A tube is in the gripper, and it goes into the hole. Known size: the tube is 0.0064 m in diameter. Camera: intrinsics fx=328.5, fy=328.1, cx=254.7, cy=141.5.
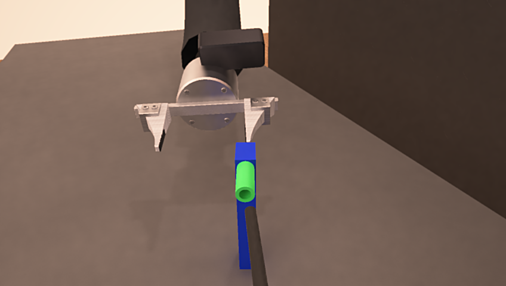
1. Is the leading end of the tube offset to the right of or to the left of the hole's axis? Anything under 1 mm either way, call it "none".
Right

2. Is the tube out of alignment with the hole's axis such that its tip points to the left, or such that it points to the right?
Left

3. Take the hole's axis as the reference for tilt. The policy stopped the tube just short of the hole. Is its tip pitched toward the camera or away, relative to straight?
Its tip is pitched away from the camera.

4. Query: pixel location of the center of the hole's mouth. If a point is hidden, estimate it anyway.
[245, 194]

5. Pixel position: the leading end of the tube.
[250, 210]

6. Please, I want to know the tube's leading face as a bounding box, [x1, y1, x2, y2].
[244, 206, 255, 215]

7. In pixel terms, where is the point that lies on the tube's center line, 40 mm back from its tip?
[257, 266]

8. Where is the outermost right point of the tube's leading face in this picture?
[255, 210]

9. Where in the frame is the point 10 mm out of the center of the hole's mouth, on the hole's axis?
[244, 205]

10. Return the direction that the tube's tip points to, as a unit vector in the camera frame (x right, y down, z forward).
[-0.10, -0.44, 0.89]

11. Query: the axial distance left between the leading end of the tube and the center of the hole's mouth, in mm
14.0 mm

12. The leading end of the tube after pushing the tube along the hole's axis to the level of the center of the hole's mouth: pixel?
[250, 194]

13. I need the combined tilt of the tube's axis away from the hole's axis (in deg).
6°
